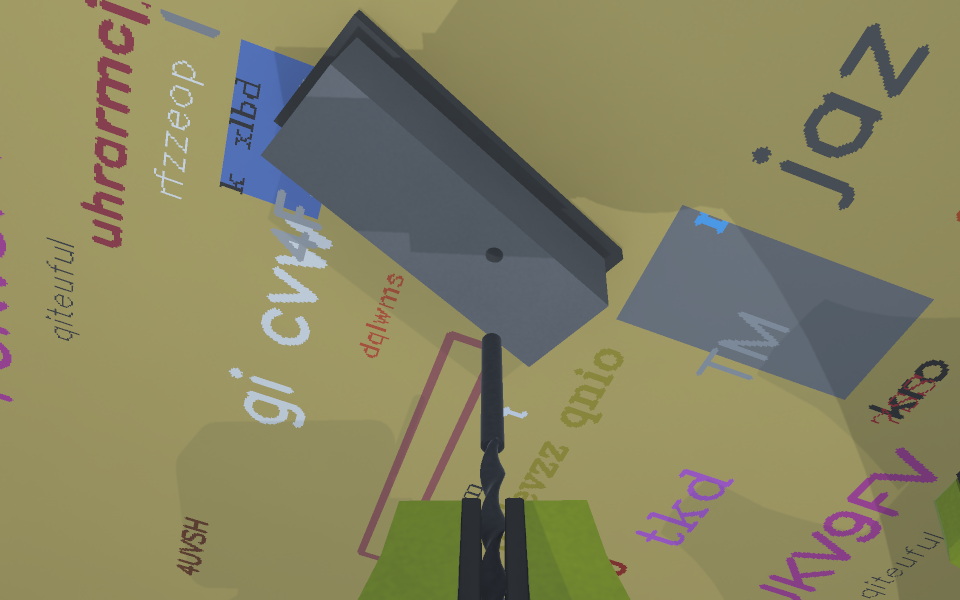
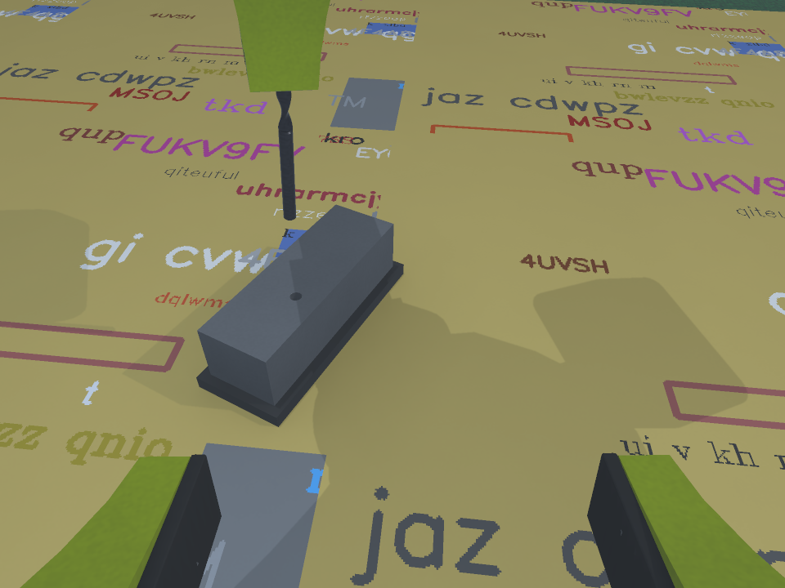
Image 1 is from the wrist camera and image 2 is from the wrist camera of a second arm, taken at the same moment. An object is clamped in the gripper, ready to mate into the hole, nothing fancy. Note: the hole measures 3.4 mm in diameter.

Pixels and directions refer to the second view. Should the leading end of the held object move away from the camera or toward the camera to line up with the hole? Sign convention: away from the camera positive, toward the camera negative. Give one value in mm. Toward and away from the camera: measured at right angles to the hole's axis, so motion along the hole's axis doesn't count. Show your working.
The second view: leading end at (289, 217), hole at (295, 296)
The first view: leading end at (491, 340), hole at (494, 255)
Let g be the gap along the axis, d the offset away from the second view's camera, and s the offset to the right in the second view
s ≈ 1.1 mm
In the second view it looks 19.5 mm out along the axis: 0.74 g + 0.68 d = 19.5
In the first view it looks 1.8 mm across the axis (right is positive): -0.99 d - 0.1 s = 1.8
Solving: g = 28.1 mm, d = -1.9 mm
Answer: 1.9
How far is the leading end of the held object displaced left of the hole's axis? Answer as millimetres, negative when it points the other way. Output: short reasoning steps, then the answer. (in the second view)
Leading end at (289, 217), hole at (295, 296)
Gap along the axis ≈ 28.3 mm
Pushed straight in, it lands at (300, 300)
Its miss has a component of 4.1 px right
Scale that way ≈ 3.6 px/mm
Offset = 4.1 / 3.6 = 1.1 mm
Answer: -1.1
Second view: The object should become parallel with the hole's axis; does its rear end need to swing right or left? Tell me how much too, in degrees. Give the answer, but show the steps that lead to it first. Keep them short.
Leading end at (289, 217)
30 mm back along its center line: (284, 106)
If it were straight, that would be at (275, 100)
The difference has a component of 8.3 px right
At about 4.82 px/mm, that's 8.3 / 4.82 = 1.7 mm
Its rear end leans asin(1.7 / 30) = 3° that way, so its leading end points left
Answer: 3° left
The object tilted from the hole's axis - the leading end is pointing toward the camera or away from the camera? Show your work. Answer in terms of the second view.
Leading end at (289, 217)
30 mm back along its center line: (284, 106)
If it were straight, that would be at (275, 100)
The difference has a component of 5.5 px toward the camera
At about 2.07 px/mm, that's 5.5 / 2.07 = 2.7 mm
Its rear end leans asin(2.7 / 30) = 5° that way, so its leading end points away from the camera
Answer: Away
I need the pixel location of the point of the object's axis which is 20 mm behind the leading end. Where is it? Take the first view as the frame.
(492, 423)
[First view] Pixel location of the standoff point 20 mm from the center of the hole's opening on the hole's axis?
(484, 314)
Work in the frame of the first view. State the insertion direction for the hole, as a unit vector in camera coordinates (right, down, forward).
[0.10, -0.55, 0.83]
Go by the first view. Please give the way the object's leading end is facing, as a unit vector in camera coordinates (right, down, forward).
[0.01, -0.51, 0.86]
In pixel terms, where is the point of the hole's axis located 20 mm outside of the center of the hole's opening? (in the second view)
(288, 239)
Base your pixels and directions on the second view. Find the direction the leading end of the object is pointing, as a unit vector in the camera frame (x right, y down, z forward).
[-0.09, 0.68, 0.73]
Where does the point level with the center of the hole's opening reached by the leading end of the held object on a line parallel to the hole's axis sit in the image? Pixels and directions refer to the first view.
(504, 251)
